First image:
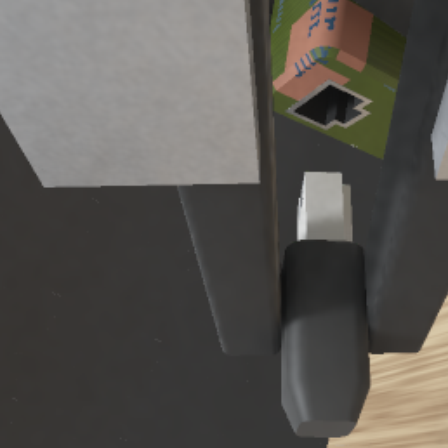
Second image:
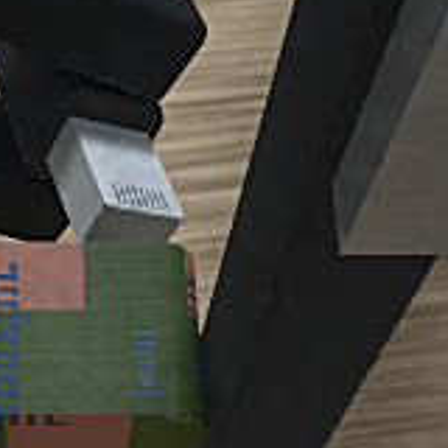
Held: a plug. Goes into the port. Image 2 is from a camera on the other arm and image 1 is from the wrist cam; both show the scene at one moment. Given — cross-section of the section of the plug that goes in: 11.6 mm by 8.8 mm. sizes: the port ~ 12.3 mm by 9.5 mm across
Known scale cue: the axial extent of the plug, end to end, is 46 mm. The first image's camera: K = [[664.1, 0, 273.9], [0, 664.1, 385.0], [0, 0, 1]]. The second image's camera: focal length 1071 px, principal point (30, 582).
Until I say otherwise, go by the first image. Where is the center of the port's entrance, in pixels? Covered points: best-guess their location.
(327, 106)
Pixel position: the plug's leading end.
(318, 190)
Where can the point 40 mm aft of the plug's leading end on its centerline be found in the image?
(324, 393)
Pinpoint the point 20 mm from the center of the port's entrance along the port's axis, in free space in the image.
(311, 212)
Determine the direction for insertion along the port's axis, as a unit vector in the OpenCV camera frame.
[0.15, -0.98, 0.10]
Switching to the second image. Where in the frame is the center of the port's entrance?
(95, 301)
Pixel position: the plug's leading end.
(132, 232)
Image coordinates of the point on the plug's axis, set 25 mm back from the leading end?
(73, 91)
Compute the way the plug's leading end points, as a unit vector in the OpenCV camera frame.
[0.27, 0.87, -0.42]
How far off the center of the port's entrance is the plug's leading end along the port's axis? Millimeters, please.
13.3 mm
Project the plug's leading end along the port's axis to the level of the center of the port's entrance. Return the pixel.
(137, 322)
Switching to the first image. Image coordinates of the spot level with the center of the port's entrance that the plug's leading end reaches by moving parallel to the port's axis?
(328, 123)
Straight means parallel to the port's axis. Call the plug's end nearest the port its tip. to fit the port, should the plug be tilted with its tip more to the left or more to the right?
right
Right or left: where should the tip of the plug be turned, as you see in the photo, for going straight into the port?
right
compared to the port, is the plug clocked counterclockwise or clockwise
counterclockwise
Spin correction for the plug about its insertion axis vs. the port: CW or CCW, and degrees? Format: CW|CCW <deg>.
CW 26
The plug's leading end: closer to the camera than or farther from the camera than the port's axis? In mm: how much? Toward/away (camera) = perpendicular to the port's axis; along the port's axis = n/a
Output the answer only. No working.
farther, 6.2 mm
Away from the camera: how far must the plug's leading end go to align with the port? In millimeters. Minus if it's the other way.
-6.2
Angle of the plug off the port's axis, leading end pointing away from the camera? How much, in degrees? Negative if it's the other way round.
13
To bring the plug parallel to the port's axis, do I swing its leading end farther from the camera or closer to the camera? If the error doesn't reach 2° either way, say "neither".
closer
